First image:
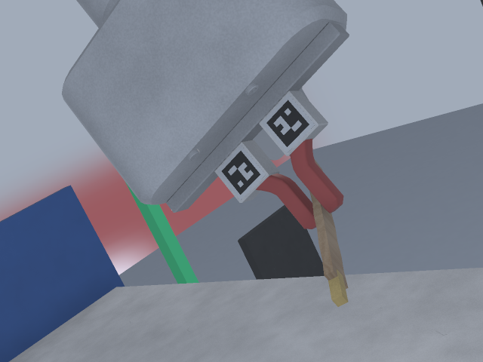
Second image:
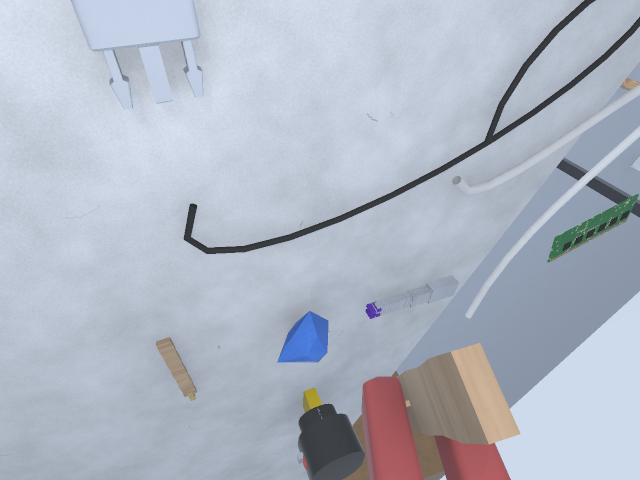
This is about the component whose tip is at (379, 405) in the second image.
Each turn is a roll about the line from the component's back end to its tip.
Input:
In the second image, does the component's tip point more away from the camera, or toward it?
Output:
away
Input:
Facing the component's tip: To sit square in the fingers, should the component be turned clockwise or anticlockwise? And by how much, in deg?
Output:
anticlockwise, 15.7 degrees
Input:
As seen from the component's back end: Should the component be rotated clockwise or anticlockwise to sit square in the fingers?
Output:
clockwise
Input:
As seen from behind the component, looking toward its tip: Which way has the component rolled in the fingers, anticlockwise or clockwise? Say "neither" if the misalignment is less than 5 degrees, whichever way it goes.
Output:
anticlockwise
